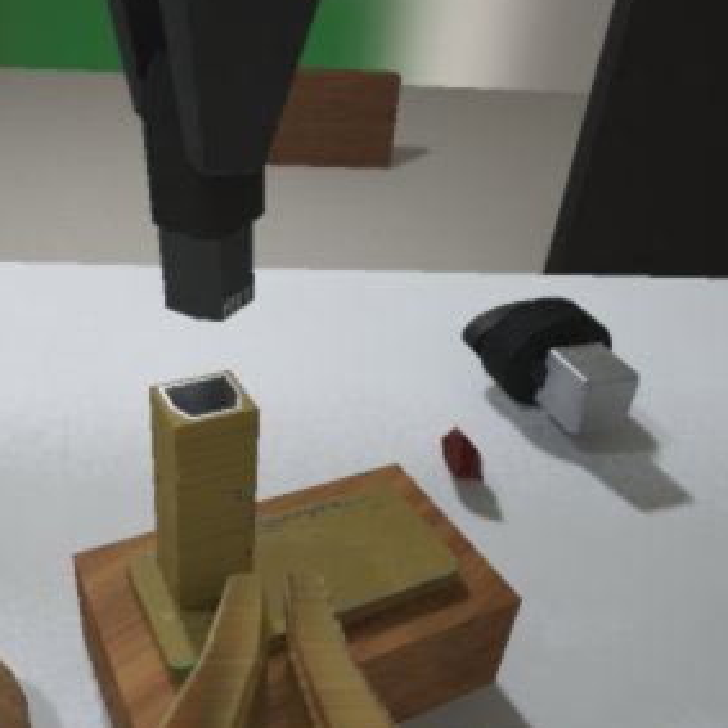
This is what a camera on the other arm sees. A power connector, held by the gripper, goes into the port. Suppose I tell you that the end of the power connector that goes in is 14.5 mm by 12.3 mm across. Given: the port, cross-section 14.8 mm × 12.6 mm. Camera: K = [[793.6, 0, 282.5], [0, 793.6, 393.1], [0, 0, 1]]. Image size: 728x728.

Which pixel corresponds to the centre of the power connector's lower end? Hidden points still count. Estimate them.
(213, 302)
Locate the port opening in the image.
(204, 397)
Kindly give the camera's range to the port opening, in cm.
17.5 cm
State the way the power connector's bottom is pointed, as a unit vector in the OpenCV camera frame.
[0.00, 0.81, 0.59]
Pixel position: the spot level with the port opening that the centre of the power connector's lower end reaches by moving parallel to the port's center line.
(213, 411)
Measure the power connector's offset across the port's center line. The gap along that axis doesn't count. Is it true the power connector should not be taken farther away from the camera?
No
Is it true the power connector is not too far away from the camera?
Yes
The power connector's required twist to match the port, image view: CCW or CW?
CW
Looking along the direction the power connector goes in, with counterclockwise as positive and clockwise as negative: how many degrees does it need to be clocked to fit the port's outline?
-30°
